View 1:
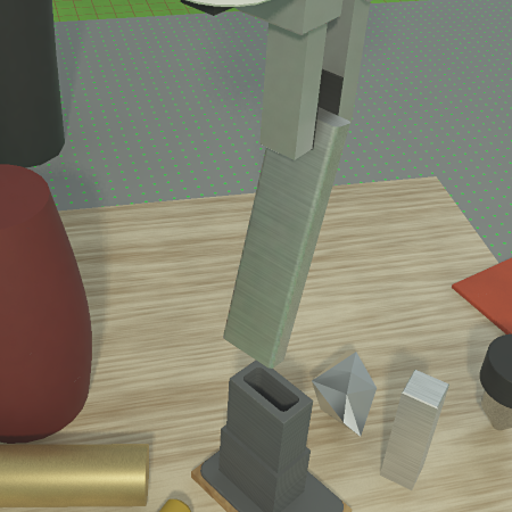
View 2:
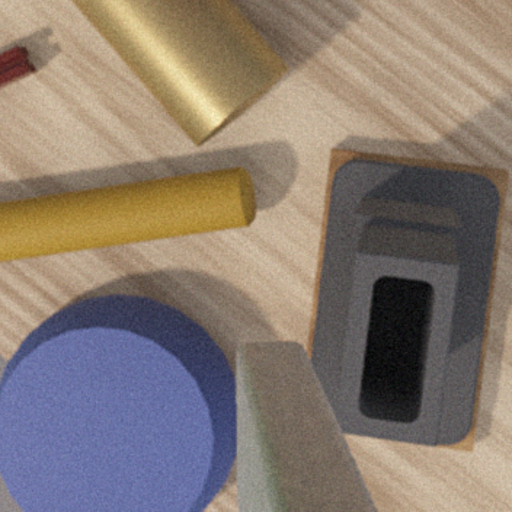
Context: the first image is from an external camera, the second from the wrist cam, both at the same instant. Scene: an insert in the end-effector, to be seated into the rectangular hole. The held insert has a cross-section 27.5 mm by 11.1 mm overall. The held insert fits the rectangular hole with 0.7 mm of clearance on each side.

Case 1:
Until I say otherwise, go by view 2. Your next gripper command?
Tilt the insert's back end 12° left, pivoting on its tip. Roll it 7° clockwise, as seen from its back end. Move the insert 19.6 mm right and 1.6 mm up in the image. Then push it straight in.
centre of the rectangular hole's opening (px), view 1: (270, 388)
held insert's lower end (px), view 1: (253, 347)
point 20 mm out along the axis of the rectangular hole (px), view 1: (274, 360)
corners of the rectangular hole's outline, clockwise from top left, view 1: (240, 378), (259, 365), (301, 399), (283, 413)
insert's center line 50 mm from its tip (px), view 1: (278, 249)
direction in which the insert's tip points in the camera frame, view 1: [-0.21, 0.85, 0.48]
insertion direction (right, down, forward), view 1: [-0.08, 0.78, 0.62]
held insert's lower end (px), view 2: (271, 426)
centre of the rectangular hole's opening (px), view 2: (396, 349)
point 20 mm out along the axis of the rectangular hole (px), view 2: (395, 377)
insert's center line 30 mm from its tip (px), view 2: (291, 499)
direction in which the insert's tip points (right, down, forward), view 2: [-0.12, -0.06, 0.99]
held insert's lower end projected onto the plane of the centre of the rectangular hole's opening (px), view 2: (298, 355)
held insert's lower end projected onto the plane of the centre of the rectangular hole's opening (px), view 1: (247, 415)
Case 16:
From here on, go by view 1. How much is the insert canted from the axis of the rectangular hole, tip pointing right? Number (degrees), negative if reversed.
-7
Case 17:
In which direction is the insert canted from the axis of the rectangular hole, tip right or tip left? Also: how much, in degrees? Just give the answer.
left, 7°
